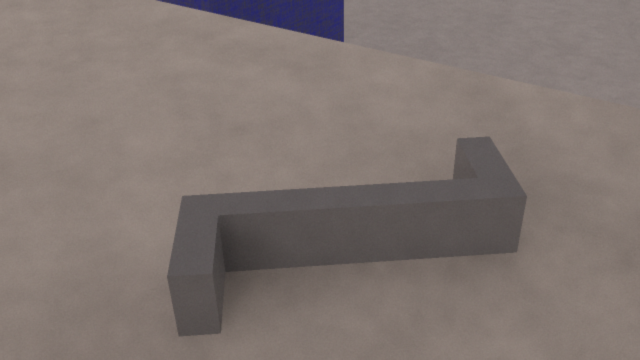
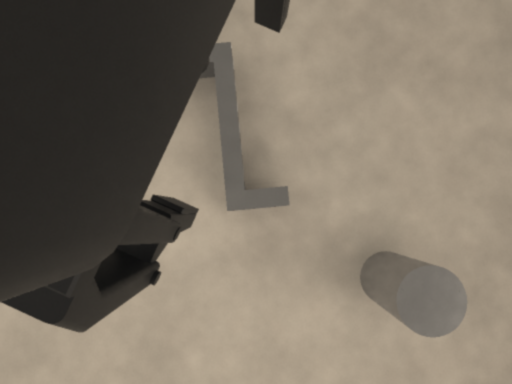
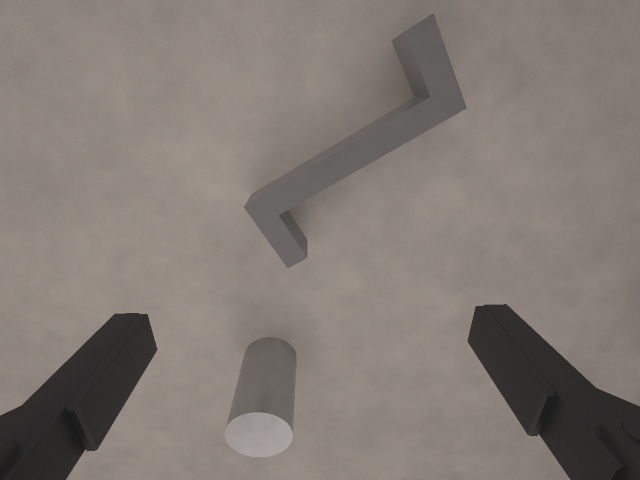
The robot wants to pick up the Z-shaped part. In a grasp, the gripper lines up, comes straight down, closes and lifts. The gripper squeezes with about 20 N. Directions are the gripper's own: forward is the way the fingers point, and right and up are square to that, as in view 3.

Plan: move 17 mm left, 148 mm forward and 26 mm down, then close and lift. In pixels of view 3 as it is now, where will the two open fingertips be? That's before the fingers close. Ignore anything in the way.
(229, 223) and (347, 221)

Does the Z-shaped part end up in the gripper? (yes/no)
yes

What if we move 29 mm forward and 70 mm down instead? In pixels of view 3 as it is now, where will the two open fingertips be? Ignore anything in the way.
(217, 413) and (411, 407)

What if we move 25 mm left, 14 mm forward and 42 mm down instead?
(126, 400) and (364, 392)

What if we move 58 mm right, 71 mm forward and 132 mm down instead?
(338, 418) and (470, 414)
